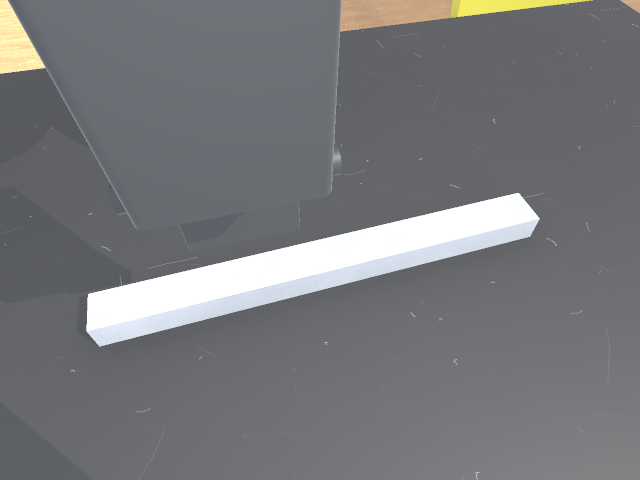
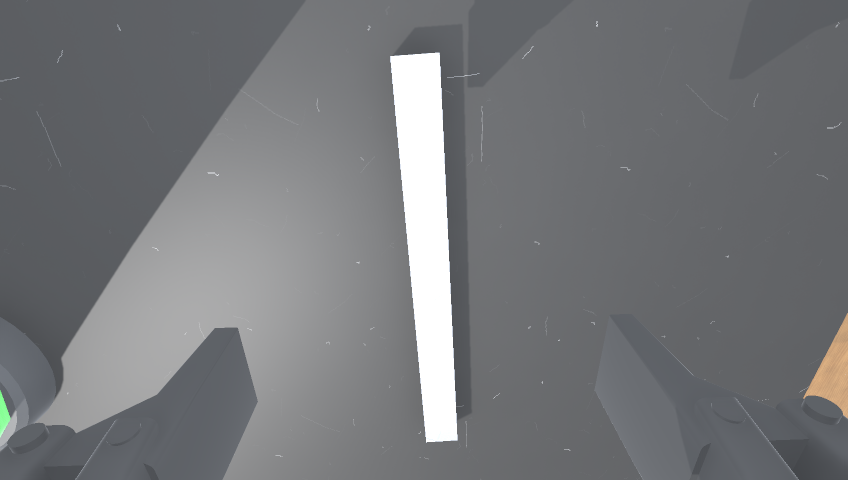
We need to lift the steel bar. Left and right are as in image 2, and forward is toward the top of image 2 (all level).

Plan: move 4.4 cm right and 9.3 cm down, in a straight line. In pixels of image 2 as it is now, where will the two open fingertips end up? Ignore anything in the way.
(423, 218) and (612, 212)

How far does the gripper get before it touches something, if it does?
About 8.9 cm
